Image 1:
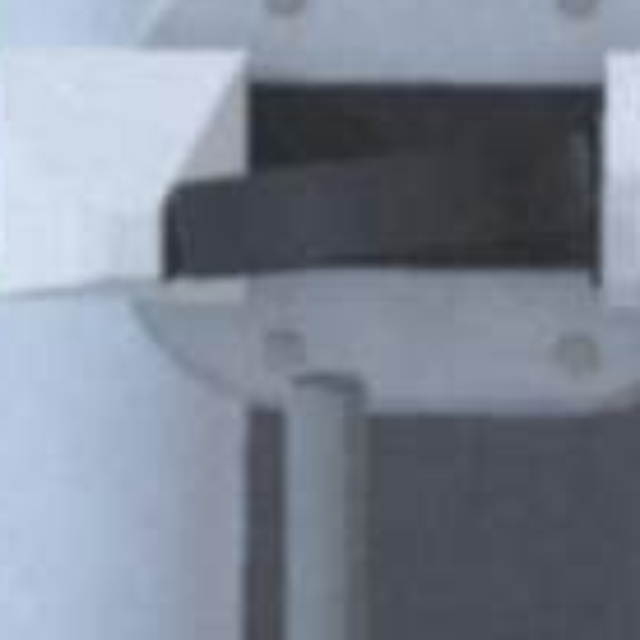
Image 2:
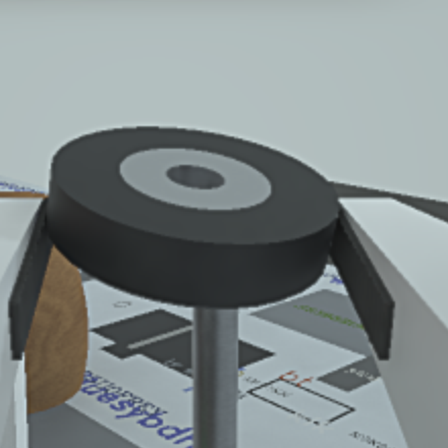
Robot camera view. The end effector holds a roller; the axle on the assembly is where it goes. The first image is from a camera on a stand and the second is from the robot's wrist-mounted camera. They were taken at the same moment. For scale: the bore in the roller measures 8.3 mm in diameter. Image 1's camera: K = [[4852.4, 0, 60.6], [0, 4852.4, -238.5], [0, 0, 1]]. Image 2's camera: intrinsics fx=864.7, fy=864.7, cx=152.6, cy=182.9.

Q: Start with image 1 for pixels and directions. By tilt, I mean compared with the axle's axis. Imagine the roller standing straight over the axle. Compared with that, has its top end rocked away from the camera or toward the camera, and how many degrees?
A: Away from the camera, 12 degrees.

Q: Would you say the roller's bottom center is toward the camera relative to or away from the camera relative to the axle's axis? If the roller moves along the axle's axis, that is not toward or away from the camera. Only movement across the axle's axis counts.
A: Away

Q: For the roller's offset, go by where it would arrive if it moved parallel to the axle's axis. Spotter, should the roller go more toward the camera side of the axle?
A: Yes
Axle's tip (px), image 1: (327, 379)
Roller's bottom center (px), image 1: (388, 258)
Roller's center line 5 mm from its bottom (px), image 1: (381, 205)
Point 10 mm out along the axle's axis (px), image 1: (327, 273)
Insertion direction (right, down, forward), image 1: [0.01, 0.99, 0.12]
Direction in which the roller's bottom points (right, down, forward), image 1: [0.11, 0.99, -0.10]
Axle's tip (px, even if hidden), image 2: (215, 275)
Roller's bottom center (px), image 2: (186, 237)
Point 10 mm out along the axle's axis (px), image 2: (216, 212)
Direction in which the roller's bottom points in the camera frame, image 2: [-0.12, 0.91, 0.39]
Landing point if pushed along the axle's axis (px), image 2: (186, 299)
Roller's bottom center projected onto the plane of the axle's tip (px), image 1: (387, 351)

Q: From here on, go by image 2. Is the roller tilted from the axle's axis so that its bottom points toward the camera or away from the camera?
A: Away
